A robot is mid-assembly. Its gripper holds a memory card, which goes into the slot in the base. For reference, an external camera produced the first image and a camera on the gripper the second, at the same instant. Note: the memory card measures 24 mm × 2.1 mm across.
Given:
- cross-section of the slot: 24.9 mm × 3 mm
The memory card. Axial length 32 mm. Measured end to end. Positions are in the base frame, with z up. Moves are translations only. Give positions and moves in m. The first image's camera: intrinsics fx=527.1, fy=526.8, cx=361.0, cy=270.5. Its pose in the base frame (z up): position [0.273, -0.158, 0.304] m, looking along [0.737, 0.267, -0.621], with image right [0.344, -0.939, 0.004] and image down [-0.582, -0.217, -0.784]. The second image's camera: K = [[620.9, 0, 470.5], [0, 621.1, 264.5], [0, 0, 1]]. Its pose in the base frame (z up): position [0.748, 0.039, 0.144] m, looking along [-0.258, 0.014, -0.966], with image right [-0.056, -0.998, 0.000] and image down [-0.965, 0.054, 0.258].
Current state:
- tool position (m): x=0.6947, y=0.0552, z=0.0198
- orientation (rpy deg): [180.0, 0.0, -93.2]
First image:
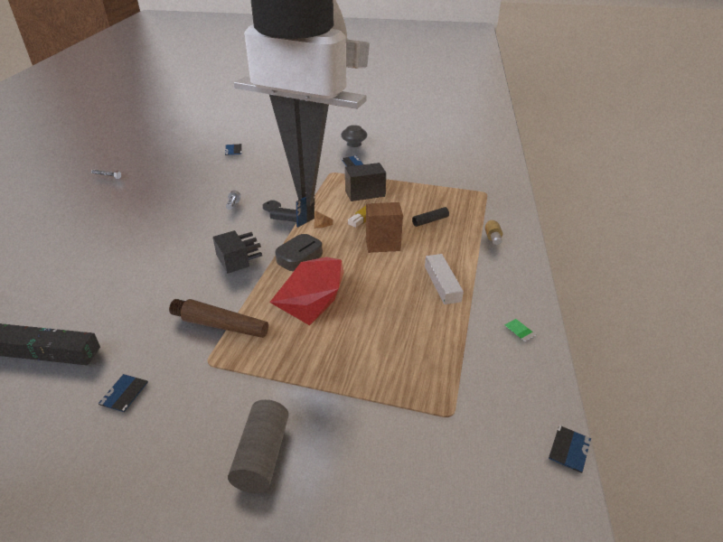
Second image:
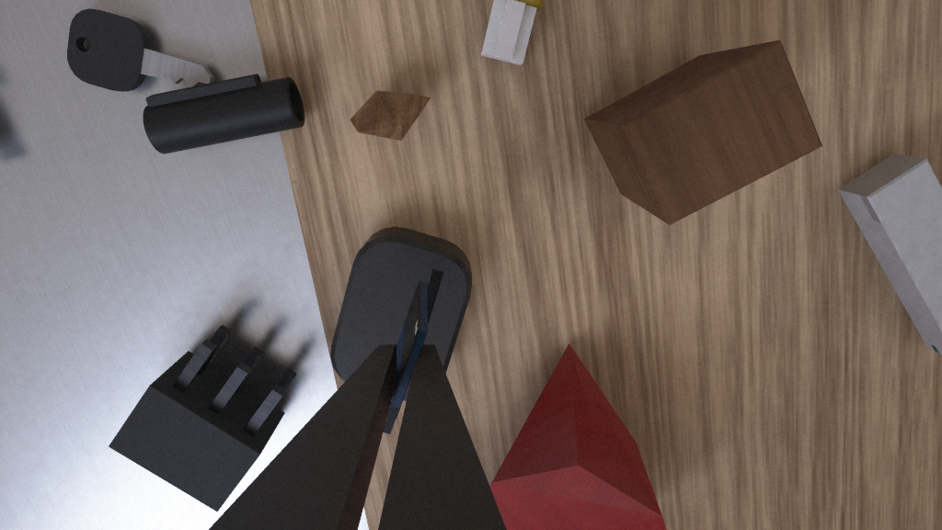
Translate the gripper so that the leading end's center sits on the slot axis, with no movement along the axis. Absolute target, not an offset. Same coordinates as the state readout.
x=0.6893, y=0.0527, z=0.0198

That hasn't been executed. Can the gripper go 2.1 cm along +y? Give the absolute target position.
x=0.6947, y=0.0762, z=0.0198
